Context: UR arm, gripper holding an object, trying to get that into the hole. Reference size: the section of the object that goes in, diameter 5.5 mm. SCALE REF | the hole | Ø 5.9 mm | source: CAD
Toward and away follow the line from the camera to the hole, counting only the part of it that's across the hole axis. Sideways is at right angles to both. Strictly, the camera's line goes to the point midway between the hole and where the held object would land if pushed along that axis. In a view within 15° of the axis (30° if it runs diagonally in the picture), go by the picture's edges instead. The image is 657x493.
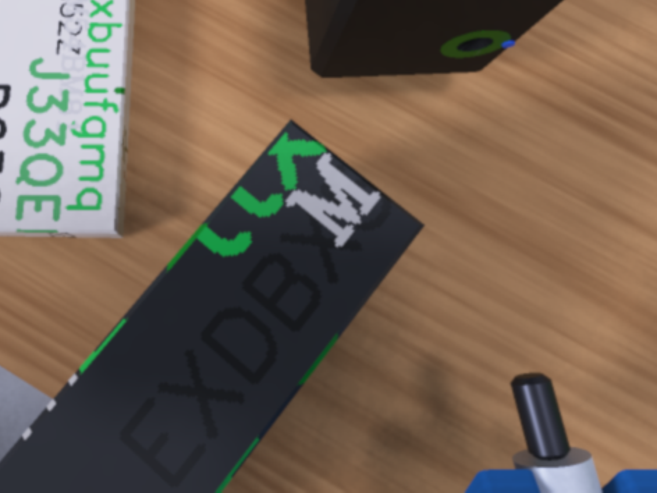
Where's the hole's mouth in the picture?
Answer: [474, 44]
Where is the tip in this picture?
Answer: [528, 375]
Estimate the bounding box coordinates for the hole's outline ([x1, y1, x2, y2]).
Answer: [456, 37, 493, 51]
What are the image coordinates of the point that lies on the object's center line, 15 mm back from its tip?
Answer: [559, 487]
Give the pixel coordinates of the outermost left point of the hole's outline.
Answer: [456, 48]
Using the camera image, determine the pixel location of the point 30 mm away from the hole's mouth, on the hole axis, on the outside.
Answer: [501, 220]
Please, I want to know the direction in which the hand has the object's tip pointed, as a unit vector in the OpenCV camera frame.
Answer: [-0.17, -0.96, 0.22]
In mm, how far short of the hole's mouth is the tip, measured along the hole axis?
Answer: 53.0 mm
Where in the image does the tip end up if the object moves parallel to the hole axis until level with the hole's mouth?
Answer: [477, 36]
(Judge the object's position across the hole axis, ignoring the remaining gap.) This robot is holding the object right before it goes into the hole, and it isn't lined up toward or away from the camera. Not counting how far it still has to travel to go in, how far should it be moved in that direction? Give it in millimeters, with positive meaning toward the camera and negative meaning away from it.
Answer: -3.2 mm
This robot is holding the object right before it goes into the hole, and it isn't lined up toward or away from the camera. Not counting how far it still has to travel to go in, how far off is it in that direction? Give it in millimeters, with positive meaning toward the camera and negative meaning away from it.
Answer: +3.2 mm
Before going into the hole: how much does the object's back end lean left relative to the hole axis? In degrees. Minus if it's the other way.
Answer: -6
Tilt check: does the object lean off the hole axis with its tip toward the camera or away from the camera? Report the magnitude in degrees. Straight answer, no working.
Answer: Toward, 3°
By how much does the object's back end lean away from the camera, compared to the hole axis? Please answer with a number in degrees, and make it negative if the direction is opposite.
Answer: 3
